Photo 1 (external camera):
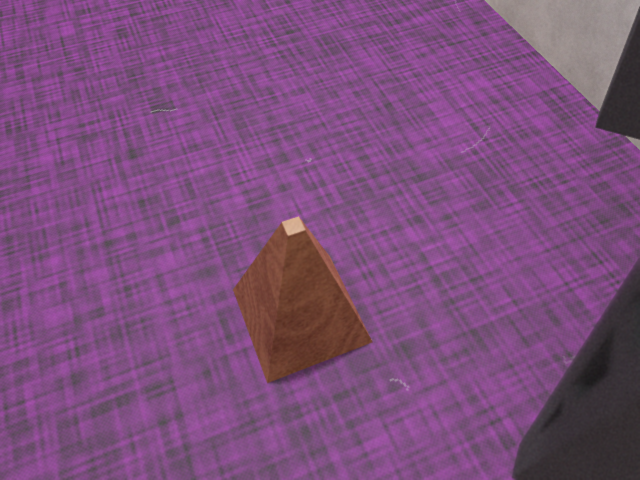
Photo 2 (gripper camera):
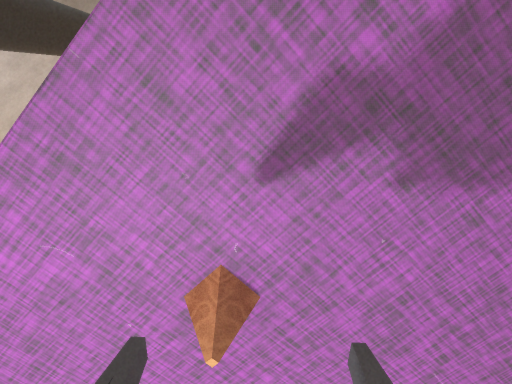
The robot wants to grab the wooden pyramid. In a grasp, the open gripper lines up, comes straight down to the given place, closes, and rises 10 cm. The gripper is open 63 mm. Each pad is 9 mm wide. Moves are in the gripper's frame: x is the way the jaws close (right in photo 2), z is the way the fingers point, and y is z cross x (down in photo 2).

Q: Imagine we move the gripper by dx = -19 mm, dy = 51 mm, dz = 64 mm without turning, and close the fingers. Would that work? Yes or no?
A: No

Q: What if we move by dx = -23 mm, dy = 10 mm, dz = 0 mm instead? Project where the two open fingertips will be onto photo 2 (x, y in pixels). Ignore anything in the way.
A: (76, 368) and (273, 373)

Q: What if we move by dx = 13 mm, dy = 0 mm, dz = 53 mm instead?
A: (211, 254) and (344, 258)

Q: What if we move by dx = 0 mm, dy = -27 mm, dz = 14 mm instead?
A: (153, 247) and (348, 253)

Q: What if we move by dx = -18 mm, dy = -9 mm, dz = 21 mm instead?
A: (114, 279) and (287, 284)
